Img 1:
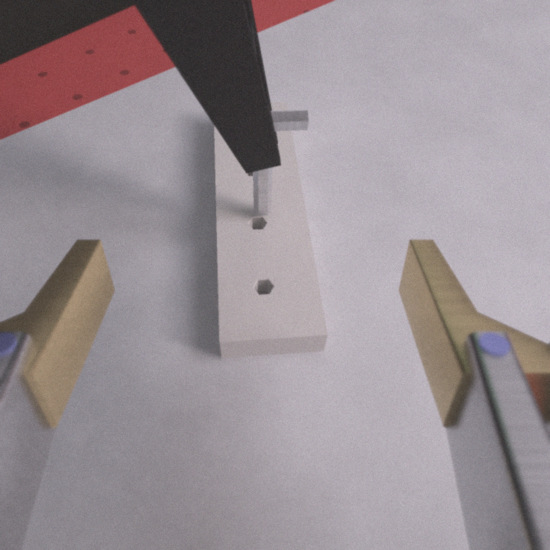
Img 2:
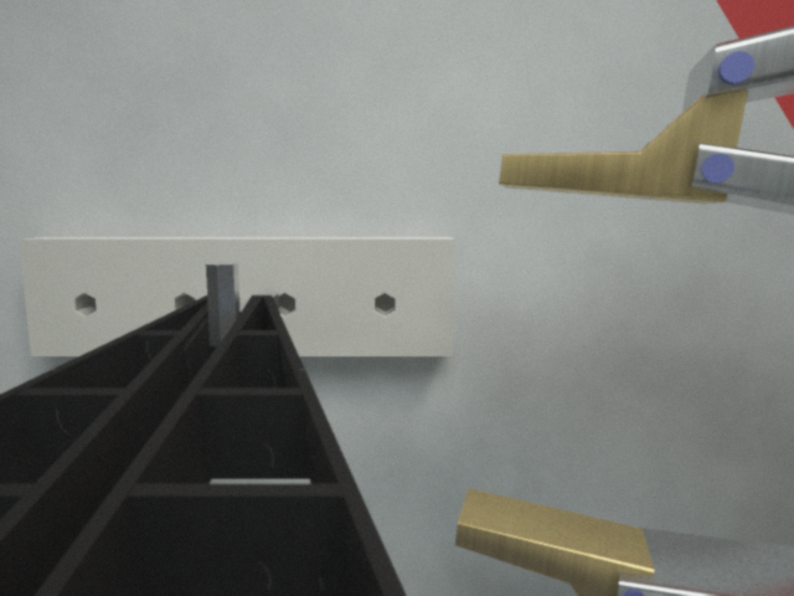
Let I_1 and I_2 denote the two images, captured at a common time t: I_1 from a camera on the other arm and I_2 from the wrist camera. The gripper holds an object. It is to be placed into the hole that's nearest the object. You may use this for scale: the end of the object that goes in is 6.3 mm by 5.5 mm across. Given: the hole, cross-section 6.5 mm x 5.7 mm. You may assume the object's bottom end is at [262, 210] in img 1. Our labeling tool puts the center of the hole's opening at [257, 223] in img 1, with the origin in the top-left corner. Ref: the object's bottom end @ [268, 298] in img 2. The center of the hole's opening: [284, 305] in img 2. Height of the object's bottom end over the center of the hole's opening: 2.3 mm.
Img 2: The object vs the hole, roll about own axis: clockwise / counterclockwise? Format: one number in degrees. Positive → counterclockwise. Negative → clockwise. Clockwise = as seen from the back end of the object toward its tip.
0
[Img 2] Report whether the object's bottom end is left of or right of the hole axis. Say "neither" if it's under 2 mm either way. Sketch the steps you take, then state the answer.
Tip at [268, 298], hole at [284, 305]
Gap along the axis ≈ 2.3 mm
Pushed straight in, it lands at [270, 297]
Its miss has a component of 14.1 px left
Scale that way ≈ 3.65 px/mm
Offset = 14.1 / 3.65 = 3.9 mm
Answer: Left
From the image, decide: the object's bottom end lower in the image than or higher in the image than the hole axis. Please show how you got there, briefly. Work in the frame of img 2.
Tip at [268, 298], hole at [284, 305]
Gap along the axis ≈ 2.3 mm
Pushed straight in, it lands at [270, 297]
Its miss has a component of 7.4 px up in the image
Scale that way ≈ 3.61 px/mm
Offset = 7.4 / 3.61 = 2.0 mm
Answer: Higher
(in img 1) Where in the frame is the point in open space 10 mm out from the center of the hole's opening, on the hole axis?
[257, 203]
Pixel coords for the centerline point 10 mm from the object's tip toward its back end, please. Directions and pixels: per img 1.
[262, 189]
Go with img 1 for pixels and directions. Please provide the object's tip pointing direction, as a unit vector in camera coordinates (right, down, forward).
[-0.02, 0.58, 0.81]
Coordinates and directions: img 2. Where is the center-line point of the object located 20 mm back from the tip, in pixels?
[248, 312]
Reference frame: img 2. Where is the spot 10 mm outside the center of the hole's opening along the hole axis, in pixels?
[276, 311]
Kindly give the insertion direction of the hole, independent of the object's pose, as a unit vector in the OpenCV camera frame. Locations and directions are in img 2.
[0.00, -0.15, 0.99]
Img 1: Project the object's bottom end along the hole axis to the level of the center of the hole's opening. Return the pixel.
[262, 214]
